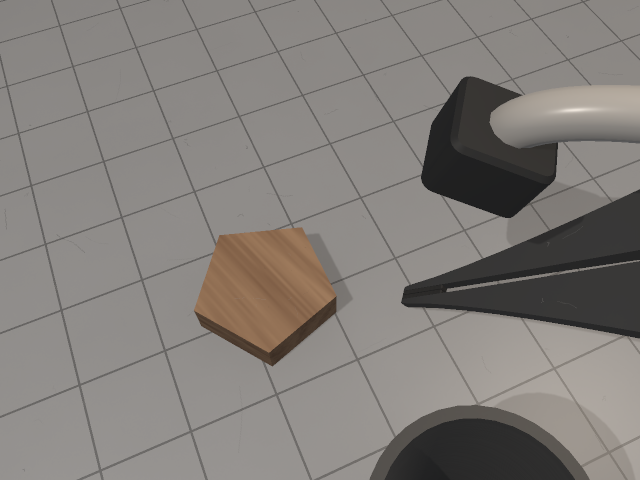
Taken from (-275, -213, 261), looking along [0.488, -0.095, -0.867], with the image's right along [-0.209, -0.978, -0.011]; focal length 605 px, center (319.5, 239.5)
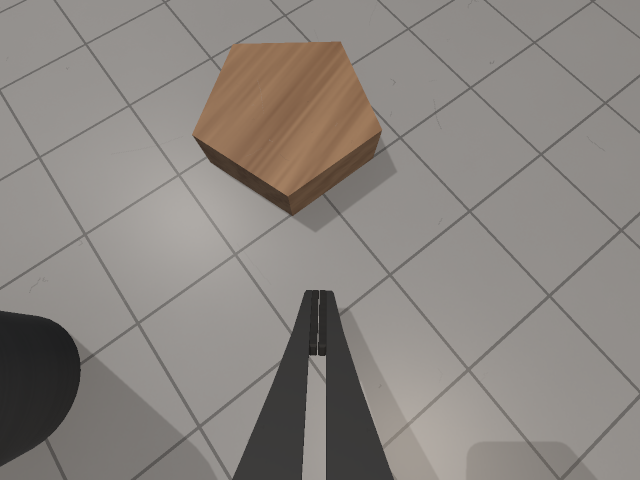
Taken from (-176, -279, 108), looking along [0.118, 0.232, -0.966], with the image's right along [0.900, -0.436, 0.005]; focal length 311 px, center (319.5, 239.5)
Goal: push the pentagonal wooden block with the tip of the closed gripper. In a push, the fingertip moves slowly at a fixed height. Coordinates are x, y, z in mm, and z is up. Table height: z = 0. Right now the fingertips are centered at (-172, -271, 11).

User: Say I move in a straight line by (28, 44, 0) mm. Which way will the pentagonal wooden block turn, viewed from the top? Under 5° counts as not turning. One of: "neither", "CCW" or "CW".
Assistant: CCW
